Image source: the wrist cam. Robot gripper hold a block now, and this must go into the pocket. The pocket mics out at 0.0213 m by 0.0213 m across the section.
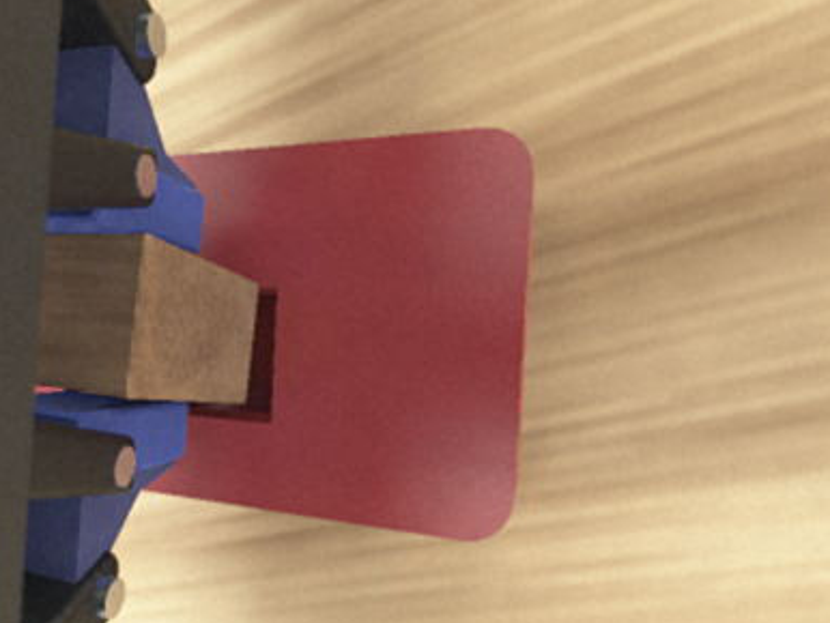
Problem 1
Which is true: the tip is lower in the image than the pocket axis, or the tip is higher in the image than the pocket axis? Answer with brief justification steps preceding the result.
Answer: Tip at (199, 339), pocket at (212, 353)
Gap along the axis ≈ 2.1 mm
Pushed straight in, it lands at (204, 339)
Its miss has a component of 13.5 px toward the top of the picture
Scale that way ≈ 6.11 px/mm
Offset = 13.5 / 6.11 = 2.2 mm
Answer: Higher
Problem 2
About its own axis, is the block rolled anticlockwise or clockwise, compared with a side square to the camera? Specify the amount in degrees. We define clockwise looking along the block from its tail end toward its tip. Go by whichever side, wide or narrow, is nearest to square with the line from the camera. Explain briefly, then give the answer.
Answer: Across its tip, its midline runs from (192, 396) to (205, 282)
Square to the camera, that would run from (186, 395) to (211, 282)
So it's rolled about 7° anticlockwise
Answer: 7° anticlockwise
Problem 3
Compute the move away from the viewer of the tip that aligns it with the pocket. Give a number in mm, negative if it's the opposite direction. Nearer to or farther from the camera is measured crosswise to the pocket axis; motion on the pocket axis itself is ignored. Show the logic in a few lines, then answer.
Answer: Tip at (199, 339), pocket at (212, 353)
Gap along the axis ≈ 2.1 mm
Pushed straight in, it lands at (204, 339)
Its miss has a component of 8.3 px away from the viewer
Scale that way ≈ 5.52 px/mm
Offset = 8.3 / 5.52 = 1.5 mm
Answer: -1.5
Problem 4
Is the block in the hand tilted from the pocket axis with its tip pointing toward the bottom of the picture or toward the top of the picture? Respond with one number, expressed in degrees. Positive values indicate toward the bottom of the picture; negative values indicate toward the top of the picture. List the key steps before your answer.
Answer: Tip at (199, 339)
30 mm back along its center line: (88, 314)
If it were straight, that would be at (91, 334)
The difference has a component of 20.0 px toward the top of the picture
At about 8.18 px/mm, that's 20.0 / 8.18 = 2.4 mm
Its tail end leans asin(2.4 / 30) = 5° that way, so its tip points toward the bottom of the picture
Answer: 5
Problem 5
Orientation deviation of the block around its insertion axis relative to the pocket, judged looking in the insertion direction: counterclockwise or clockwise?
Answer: clockwise
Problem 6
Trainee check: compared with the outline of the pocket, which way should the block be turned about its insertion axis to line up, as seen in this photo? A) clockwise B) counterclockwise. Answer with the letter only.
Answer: B
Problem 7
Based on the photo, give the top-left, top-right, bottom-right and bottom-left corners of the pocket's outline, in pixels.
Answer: (158, 287), (277, 288), (271, 423), (153, 412)
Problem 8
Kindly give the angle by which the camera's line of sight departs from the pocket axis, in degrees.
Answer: 25
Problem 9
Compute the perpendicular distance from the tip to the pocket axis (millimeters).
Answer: 2.7
